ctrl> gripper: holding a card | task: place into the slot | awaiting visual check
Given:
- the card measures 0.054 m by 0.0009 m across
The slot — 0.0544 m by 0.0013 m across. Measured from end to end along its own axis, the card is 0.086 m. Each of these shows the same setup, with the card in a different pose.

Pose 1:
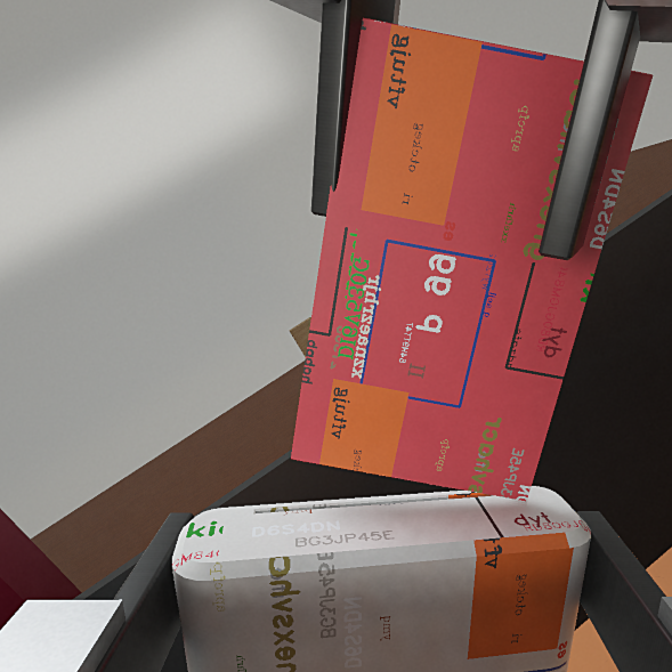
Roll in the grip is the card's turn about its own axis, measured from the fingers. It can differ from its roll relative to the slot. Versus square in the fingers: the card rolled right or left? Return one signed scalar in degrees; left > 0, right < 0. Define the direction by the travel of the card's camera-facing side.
-22
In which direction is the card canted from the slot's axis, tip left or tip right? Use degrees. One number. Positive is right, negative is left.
-10
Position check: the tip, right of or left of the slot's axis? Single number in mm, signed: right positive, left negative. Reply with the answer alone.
7
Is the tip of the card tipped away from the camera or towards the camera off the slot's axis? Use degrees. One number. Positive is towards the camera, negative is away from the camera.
4
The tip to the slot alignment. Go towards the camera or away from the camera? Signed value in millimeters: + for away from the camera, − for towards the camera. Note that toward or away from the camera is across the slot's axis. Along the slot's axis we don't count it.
-2

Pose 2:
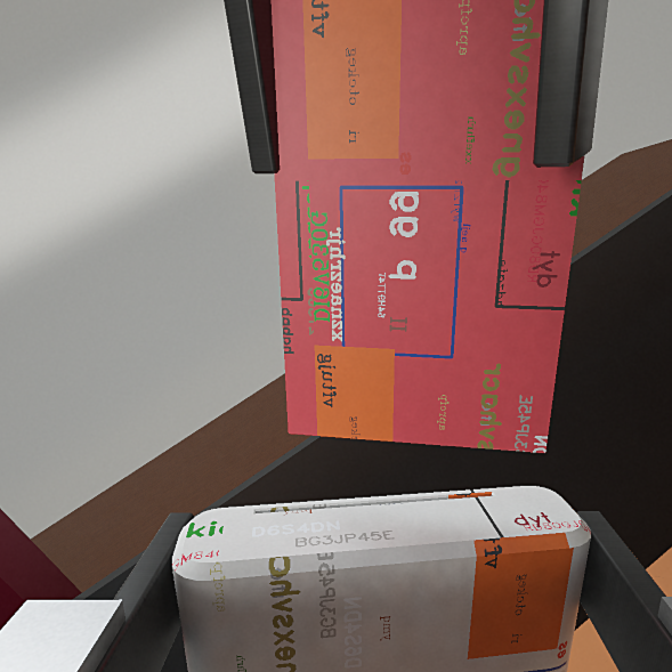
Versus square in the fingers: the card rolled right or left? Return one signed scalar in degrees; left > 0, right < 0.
-17
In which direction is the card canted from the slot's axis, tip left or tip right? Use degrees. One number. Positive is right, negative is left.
0
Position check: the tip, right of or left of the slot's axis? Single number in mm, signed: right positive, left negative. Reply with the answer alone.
7
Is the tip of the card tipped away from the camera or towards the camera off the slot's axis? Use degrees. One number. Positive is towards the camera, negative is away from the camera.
0
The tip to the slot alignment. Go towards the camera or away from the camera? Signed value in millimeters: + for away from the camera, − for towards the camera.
3

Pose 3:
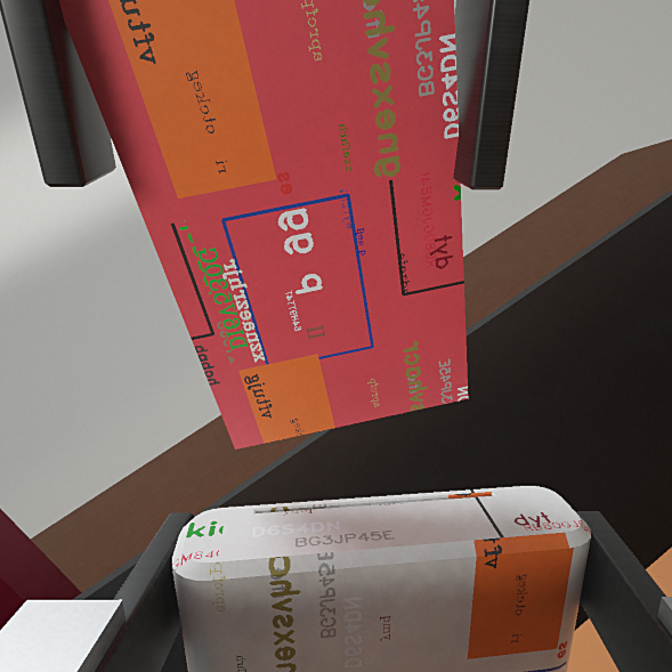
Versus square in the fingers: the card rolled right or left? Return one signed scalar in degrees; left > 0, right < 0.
-2
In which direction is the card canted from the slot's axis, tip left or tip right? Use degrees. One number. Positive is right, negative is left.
8
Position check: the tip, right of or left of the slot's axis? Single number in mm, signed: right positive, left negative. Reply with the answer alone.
-6
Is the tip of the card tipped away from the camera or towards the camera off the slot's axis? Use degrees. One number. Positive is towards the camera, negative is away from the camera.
-17
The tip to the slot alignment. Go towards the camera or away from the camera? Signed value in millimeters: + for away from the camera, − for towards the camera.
-7

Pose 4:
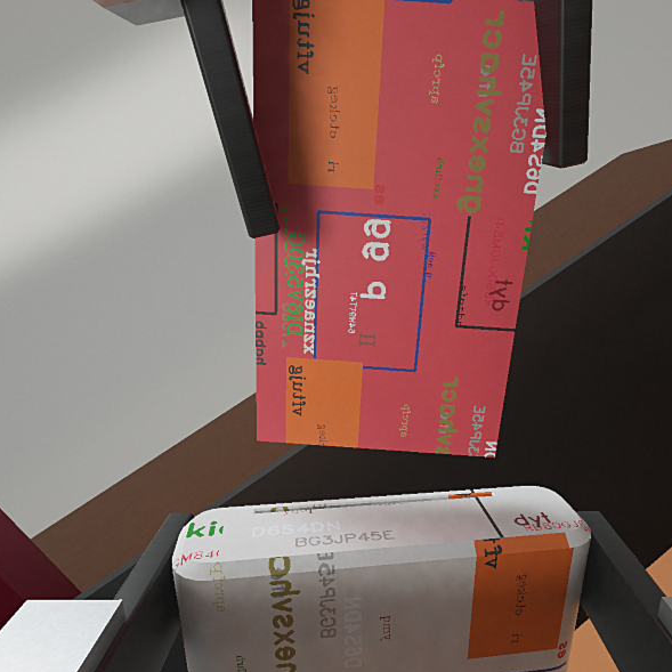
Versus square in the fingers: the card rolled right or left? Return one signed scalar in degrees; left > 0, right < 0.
10
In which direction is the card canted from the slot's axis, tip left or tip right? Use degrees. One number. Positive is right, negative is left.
-3
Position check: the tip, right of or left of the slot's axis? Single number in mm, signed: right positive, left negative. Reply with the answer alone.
-1
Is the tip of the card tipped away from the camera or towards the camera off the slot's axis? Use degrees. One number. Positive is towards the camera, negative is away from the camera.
1
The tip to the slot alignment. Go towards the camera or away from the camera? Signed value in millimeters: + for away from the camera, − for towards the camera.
-5

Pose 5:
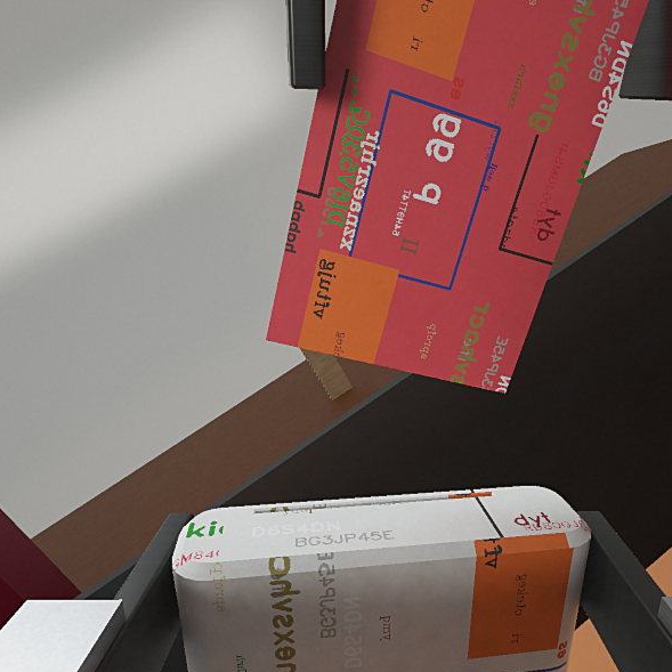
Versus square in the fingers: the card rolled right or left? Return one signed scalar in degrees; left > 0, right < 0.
0
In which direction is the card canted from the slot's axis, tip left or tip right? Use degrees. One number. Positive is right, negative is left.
-15
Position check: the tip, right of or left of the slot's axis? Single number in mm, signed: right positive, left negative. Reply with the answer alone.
3
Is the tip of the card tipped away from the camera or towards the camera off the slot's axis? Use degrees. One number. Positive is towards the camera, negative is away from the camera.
3
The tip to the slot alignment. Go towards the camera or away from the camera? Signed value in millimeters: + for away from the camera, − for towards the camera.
-5

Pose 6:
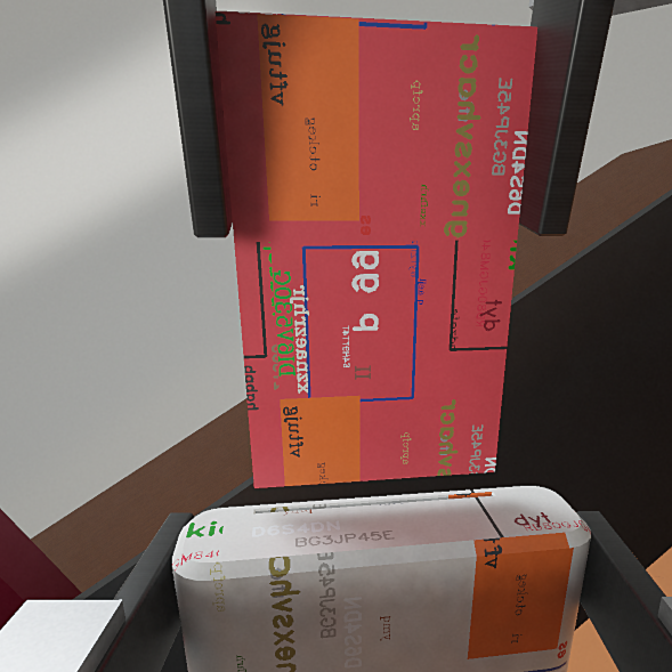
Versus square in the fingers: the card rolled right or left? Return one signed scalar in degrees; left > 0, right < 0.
0
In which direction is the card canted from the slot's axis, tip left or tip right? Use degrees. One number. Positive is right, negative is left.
0
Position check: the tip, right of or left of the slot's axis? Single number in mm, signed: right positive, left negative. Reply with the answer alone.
0
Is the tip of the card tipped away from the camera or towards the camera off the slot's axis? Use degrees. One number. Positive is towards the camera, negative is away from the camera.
0
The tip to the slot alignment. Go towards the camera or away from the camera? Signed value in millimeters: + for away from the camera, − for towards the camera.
0

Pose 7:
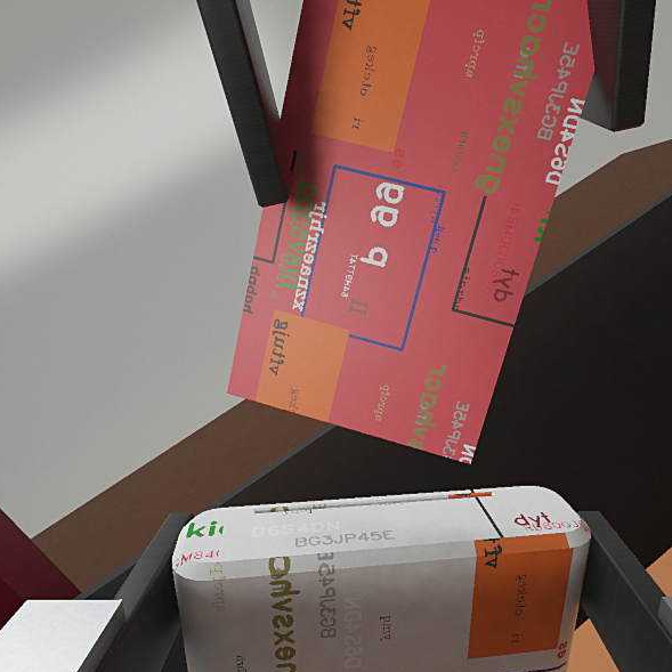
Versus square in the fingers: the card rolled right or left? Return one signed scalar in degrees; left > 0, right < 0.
8
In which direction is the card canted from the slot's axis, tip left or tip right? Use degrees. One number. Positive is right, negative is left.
-14
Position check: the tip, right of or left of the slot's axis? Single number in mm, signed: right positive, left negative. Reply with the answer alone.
-7
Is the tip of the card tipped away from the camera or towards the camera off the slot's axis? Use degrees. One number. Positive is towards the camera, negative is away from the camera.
7
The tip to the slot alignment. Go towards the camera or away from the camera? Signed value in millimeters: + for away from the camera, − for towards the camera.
1

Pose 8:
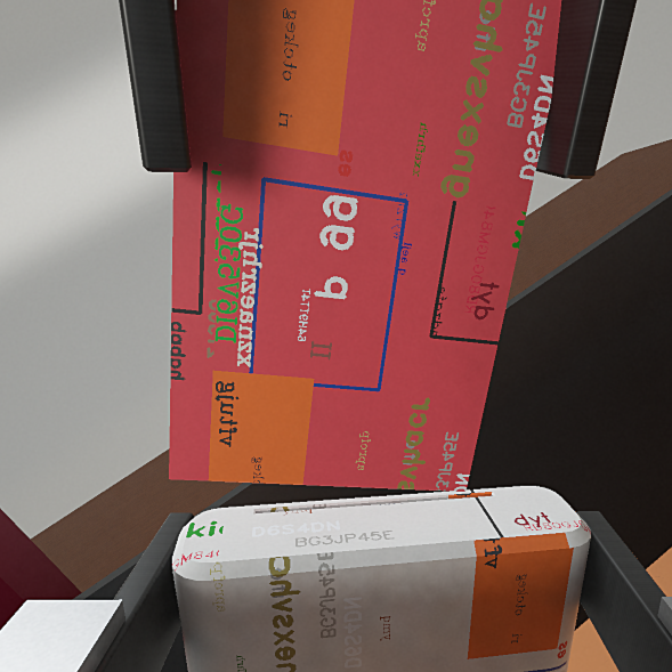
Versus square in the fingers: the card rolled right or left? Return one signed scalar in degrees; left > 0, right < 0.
7
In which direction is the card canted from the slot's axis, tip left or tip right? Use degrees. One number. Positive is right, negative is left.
-8
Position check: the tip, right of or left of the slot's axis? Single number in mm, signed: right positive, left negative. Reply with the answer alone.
-11
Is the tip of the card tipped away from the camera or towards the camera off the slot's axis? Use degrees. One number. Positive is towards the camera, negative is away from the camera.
1
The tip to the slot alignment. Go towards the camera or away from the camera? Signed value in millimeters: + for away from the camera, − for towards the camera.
20
